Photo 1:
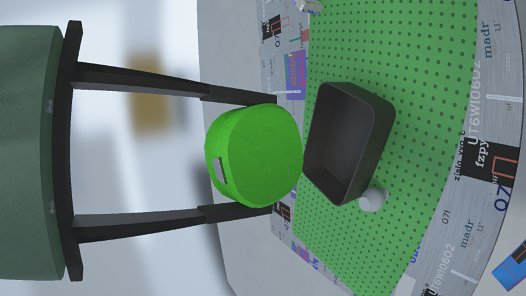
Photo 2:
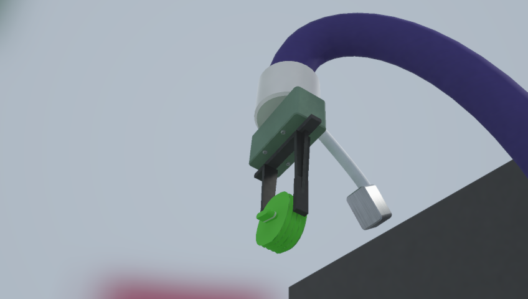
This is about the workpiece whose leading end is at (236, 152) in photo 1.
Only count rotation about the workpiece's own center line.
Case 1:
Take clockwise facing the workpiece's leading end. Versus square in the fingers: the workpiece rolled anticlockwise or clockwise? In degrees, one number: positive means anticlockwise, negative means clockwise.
-17
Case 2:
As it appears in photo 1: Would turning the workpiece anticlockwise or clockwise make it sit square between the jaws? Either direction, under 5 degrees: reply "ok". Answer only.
Clockwise
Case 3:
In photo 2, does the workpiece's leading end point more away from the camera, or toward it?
Toward
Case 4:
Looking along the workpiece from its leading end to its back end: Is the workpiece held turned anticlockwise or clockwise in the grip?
Clockwise
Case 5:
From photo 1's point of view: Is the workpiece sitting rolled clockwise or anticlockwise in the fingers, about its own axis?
Anticlockwise
